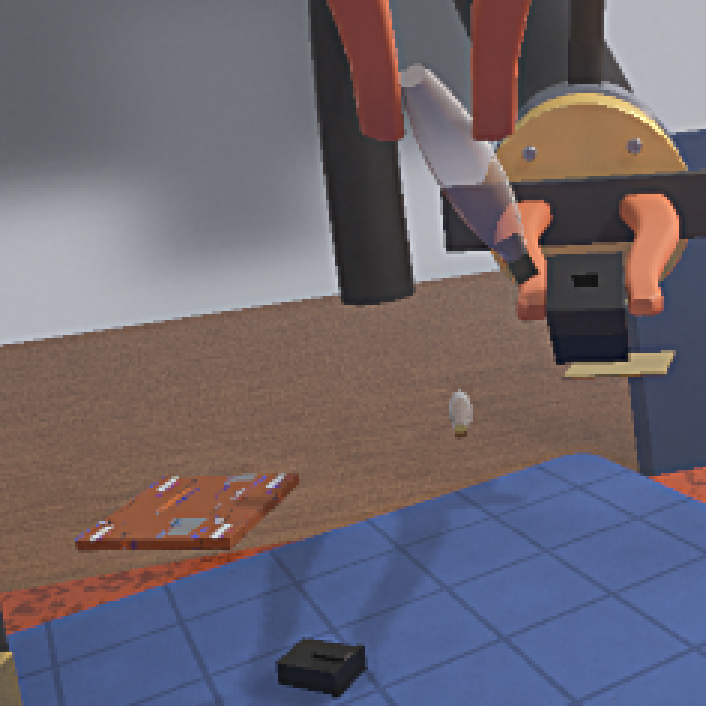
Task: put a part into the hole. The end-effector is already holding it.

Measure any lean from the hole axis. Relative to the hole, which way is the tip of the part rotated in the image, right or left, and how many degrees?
Right, 10 degrees
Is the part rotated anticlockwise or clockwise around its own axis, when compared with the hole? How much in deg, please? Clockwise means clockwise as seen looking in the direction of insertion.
Hard to tell from this view: somewhere between 16° anticlockwise and 49° anticlockwise. A closer look or another angle would help.
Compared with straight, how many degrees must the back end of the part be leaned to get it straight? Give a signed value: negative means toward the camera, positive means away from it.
-2°
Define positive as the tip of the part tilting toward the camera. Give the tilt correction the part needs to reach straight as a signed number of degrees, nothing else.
-2
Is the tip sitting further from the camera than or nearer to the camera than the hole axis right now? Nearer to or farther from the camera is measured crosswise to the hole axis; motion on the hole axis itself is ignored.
Further
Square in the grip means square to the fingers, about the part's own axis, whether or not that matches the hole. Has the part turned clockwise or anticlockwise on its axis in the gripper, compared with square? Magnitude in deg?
Hard to tell from this view: somewhere between 3° clockwise and 30° anticlockwise. I'd look again from closer, or from another side.
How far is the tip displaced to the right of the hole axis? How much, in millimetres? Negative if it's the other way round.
-12
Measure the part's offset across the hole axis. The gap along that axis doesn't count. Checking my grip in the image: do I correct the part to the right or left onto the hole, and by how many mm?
Right, 12 mm
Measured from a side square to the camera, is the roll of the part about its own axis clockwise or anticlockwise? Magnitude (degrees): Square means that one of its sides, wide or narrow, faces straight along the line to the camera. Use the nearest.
Can't tell exactly from this view: probably between 14° clockwise and 19° anticlockwise. A closer look or another angle would help.
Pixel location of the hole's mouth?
(584, 280)
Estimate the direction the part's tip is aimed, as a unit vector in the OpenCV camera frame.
[0.34, 0.56, 0.76]
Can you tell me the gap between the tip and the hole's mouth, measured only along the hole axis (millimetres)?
3 mm
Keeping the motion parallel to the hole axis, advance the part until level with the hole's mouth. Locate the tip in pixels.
(529, 283)
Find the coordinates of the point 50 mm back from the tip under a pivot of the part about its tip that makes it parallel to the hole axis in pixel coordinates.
(491, 119)
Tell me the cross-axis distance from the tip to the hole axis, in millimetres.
12 mm
